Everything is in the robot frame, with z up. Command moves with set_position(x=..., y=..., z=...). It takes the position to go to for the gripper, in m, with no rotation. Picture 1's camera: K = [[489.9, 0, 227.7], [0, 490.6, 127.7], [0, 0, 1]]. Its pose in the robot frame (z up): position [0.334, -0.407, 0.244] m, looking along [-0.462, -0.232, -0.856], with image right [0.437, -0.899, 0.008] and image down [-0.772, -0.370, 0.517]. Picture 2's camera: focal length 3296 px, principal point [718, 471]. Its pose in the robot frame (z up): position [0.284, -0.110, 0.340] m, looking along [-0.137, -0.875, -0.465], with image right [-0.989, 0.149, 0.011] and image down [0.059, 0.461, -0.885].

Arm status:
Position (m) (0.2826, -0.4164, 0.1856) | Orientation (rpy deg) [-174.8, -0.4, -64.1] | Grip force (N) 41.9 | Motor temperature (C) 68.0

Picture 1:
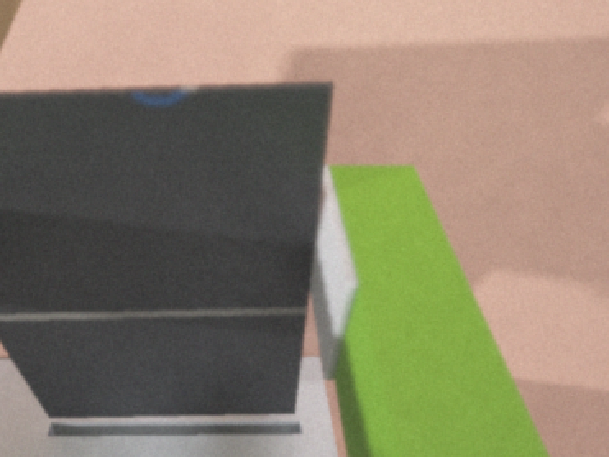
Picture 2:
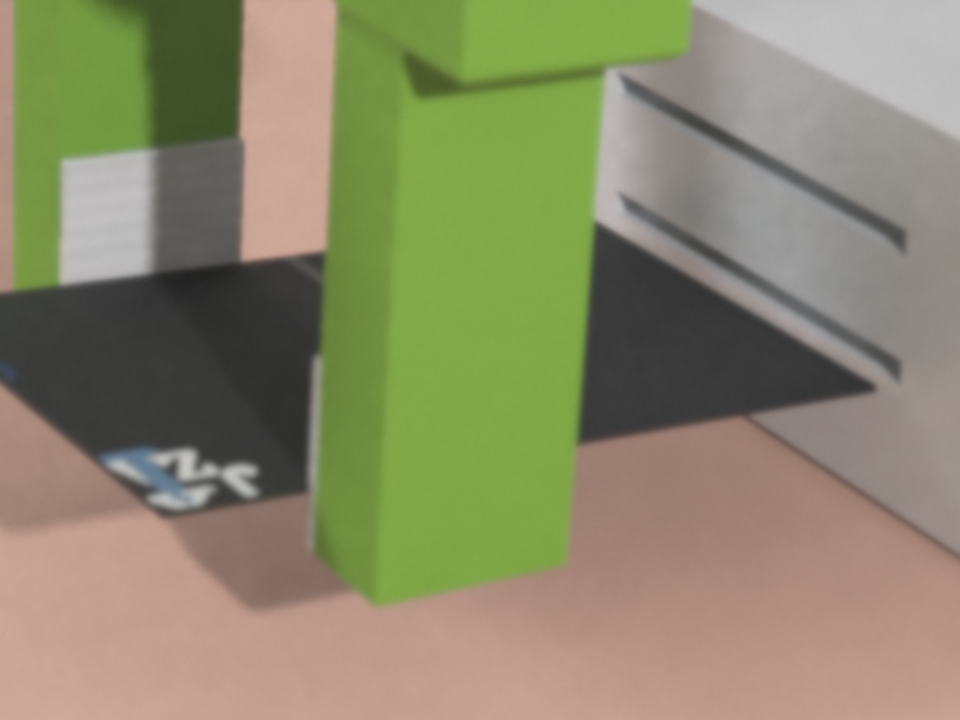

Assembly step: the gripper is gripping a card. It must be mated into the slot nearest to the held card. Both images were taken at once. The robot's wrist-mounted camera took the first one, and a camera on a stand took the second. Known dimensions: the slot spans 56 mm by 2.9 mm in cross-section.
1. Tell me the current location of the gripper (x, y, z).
(0.2826, -0.4164, 0.1856)

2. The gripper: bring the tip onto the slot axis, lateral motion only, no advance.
set_position(x=0.2829, y=-0.4170, z=0.1866)

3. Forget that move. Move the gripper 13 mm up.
set_position(x=0.2826, y=-0.4164, z=0.1986)
